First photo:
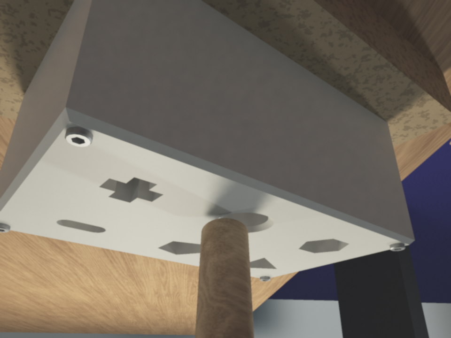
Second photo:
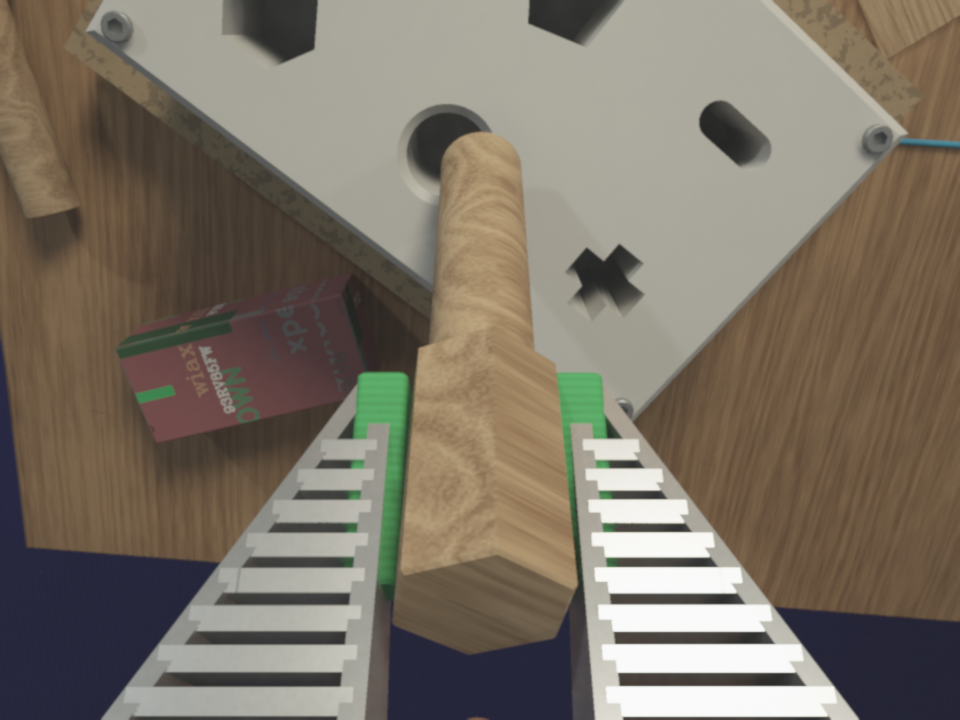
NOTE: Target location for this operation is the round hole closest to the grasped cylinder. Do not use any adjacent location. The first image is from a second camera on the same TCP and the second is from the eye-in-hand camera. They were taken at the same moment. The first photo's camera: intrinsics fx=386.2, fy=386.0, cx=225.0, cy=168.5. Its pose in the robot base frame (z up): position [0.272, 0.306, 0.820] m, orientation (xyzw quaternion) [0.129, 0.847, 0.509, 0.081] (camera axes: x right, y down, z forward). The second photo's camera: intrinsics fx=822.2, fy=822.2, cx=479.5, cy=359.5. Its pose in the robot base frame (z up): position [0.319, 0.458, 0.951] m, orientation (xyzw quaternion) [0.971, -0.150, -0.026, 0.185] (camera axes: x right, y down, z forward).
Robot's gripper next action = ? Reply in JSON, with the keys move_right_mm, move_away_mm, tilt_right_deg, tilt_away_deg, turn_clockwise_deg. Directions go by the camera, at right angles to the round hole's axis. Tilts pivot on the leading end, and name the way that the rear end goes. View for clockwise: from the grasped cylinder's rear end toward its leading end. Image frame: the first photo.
{"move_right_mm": 7.2, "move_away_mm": 2.1, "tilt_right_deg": -1, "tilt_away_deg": 21, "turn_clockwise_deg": 0}
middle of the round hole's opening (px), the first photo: (244, 223)
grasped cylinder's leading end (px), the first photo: (224, 233)
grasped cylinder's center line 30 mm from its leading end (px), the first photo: (224, 311)
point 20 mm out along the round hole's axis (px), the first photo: (245, 278)
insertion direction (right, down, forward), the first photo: [0.01, -0.88, 0.47]
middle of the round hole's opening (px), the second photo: (447, 156)
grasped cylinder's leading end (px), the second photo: (481, 169)
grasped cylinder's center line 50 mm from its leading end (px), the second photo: (481, 322)
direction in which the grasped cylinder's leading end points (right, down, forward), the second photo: [0.00, -0.68, 0.74]
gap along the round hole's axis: 4.7 mm
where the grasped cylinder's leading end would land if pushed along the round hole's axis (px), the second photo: (481, 165)
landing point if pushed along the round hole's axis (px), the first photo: (224, 221)
